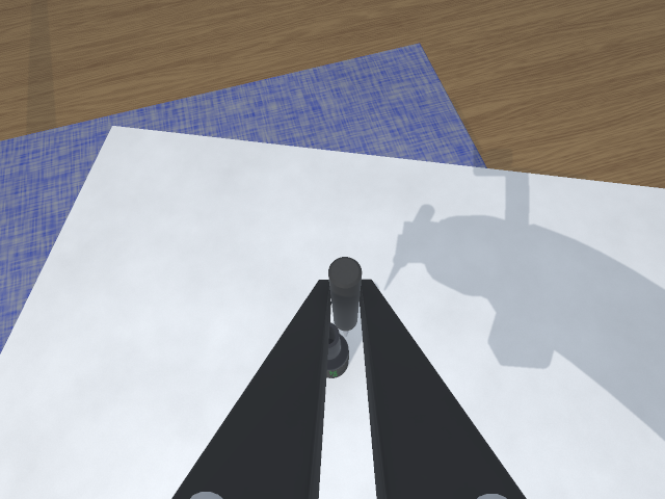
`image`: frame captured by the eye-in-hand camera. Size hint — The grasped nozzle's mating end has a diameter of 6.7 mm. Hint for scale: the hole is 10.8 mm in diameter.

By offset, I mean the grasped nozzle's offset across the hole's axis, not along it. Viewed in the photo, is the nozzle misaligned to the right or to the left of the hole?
Right
